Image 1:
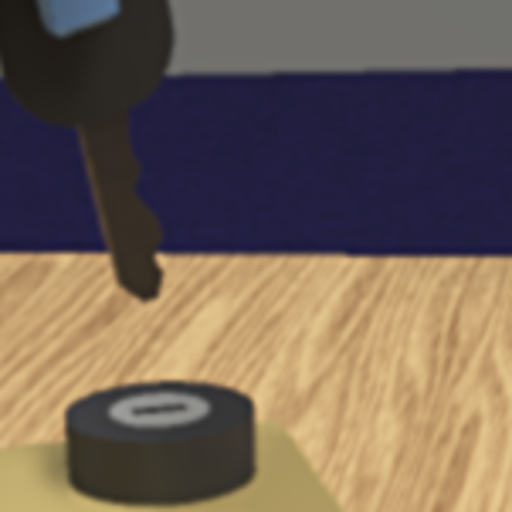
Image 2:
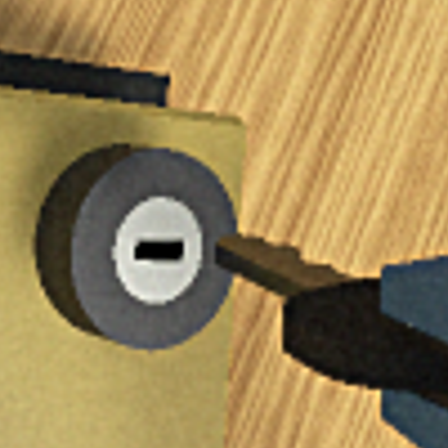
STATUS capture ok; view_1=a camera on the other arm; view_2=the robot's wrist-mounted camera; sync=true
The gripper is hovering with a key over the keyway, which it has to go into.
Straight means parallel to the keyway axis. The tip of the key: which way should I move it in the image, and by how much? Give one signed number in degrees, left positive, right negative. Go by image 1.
11°

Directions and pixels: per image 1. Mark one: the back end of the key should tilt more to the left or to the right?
right

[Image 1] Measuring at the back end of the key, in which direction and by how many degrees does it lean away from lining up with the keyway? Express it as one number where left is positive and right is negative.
+11°

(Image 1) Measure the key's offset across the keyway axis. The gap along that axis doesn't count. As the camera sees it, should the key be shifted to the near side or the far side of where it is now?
the near side

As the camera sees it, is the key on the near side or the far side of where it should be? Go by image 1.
the far side

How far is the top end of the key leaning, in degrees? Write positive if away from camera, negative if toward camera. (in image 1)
-8°

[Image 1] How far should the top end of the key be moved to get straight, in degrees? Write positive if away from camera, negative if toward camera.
+8°

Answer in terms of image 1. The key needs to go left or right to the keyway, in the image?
Right

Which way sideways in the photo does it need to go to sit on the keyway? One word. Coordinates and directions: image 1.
right

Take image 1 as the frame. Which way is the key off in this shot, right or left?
It's off to the left.

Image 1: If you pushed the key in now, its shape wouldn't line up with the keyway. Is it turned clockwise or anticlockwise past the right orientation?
It's turned anticlockwise past it.

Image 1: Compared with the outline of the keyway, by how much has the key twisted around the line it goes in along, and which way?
Anticlockwise, 10°.
